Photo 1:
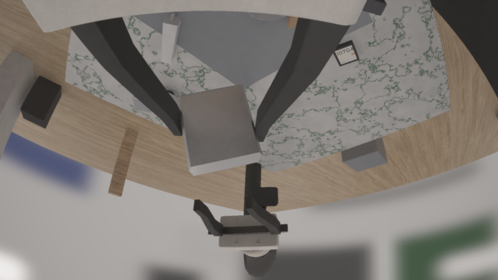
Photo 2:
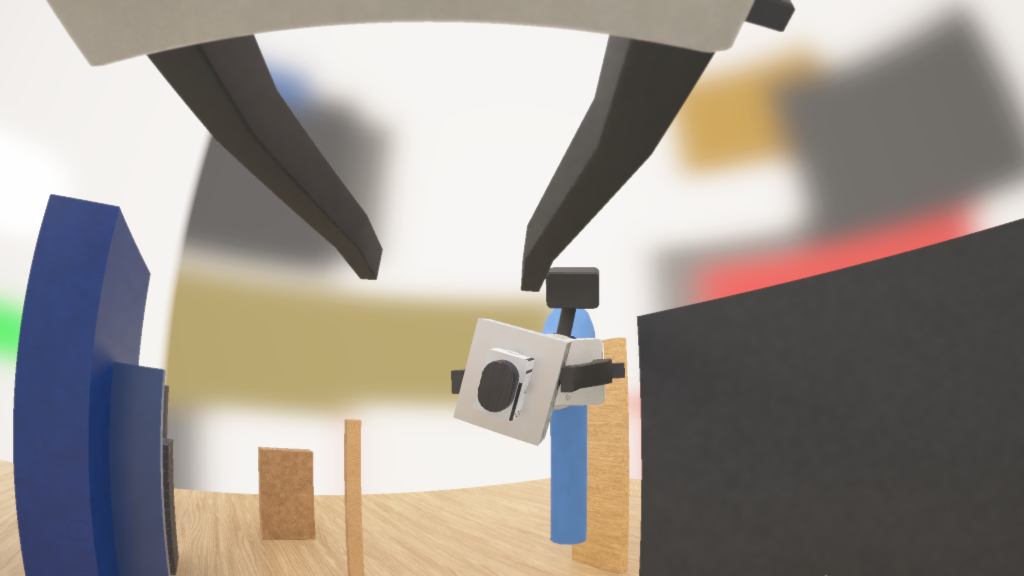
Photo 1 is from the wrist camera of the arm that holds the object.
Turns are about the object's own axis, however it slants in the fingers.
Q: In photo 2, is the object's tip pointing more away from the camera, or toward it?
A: Toward
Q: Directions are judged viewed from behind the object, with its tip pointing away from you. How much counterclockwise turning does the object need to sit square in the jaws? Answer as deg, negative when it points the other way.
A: -18
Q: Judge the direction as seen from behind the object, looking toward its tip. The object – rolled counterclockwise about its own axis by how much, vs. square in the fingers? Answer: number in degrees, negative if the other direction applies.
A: 18
